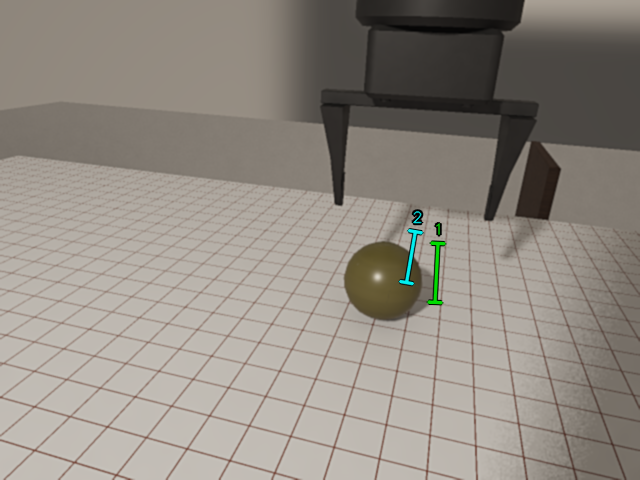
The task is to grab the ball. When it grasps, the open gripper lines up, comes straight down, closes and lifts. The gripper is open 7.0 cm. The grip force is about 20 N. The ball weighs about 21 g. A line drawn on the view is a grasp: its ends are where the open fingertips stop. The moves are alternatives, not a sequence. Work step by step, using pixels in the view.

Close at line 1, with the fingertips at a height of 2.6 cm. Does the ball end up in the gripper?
Open fingertips: (435, 302) and (438, 243)
Way in: clear.
Between the pads: nothing. They close 0.5 cm to the side of it.
Answer: No

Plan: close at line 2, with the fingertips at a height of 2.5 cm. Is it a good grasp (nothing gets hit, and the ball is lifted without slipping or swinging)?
Open fingertips: (406, 282) and (415, 231)
Way in: a finger hits the ball at (405, 263).
Answer: No.
